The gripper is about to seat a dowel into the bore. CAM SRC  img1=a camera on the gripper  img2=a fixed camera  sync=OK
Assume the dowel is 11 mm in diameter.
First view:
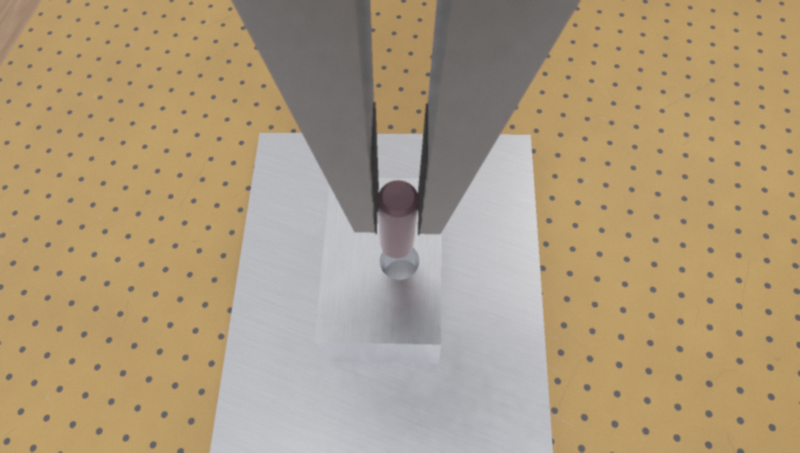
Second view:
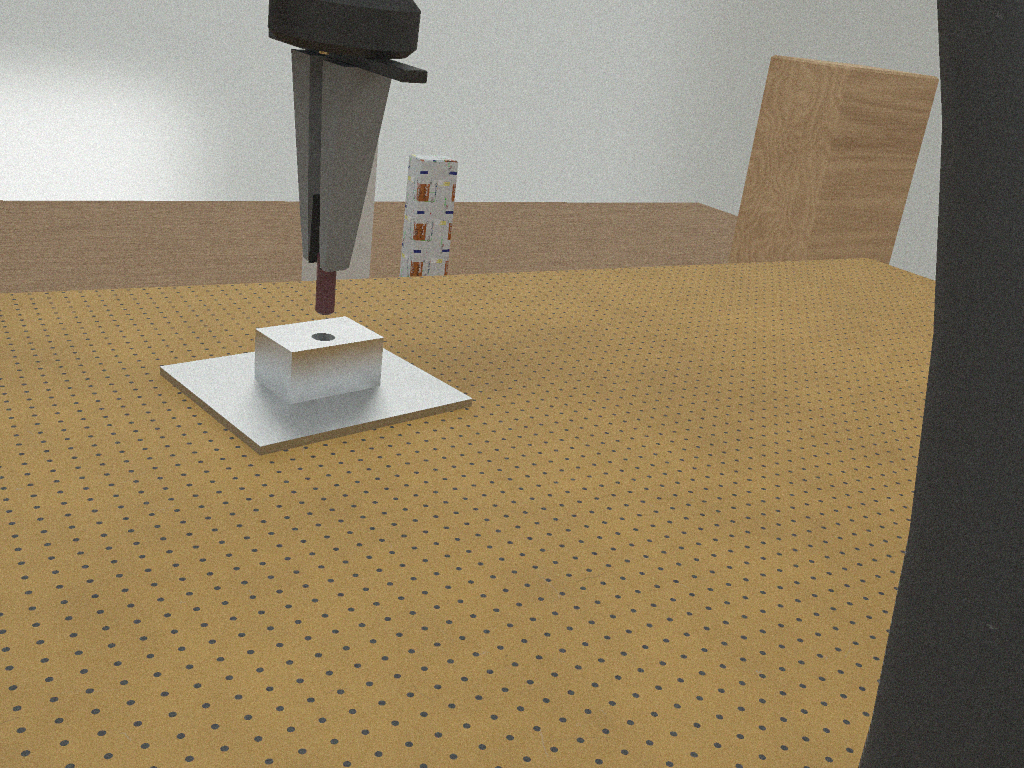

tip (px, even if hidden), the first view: [396, 243]
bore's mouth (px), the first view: [399, 260]
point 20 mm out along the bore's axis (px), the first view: [396, 238]
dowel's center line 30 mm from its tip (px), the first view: [398, 205]
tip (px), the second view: [324, 312]
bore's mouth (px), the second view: [323, 337]
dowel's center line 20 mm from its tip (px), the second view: [326, 279]
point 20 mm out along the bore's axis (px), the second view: [325, 304]
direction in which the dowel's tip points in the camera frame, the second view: [-0.13, 0.89, 0.43]
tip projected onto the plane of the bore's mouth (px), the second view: [323, 336]
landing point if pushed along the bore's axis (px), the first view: [398, 260]
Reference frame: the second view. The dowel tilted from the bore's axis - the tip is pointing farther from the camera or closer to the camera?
farther
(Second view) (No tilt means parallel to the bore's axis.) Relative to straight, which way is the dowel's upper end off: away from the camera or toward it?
Its upper end is off toward the camera.
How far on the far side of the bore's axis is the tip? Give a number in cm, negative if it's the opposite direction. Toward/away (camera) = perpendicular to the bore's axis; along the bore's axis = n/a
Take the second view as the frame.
0.03
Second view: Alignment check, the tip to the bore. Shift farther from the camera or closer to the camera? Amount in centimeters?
closer, 0.03 cm
